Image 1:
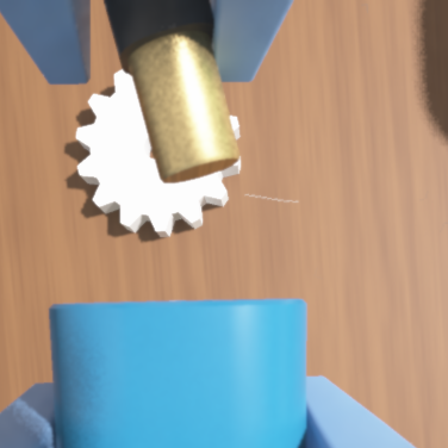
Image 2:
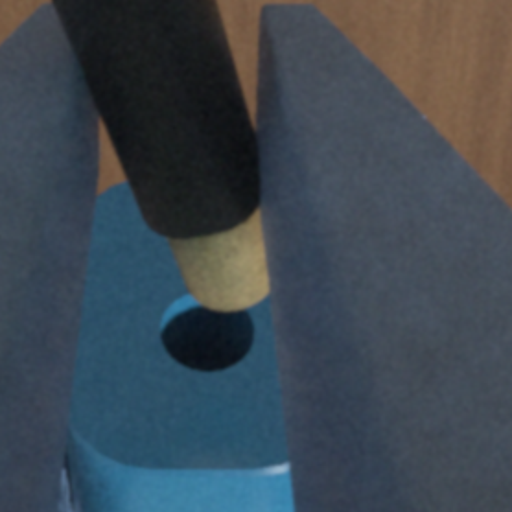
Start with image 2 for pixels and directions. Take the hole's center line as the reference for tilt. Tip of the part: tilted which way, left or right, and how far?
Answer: 14° to the right
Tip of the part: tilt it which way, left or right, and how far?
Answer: 14° to the left
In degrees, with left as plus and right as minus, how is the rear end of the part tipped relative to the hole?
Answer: +14°
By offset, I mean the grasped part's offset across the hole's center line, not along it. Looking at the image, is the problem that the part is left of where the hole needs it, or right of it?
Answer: It's right of it.
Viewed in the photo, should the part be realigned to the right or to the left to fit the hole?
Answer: Left
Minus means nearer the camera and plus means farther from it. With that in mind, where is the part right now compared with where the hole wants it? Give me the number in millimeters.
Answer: -2.6 mm
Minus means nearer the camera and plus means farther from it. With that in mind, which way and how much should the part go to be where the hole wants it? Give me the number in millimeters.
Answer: +2.6 mm
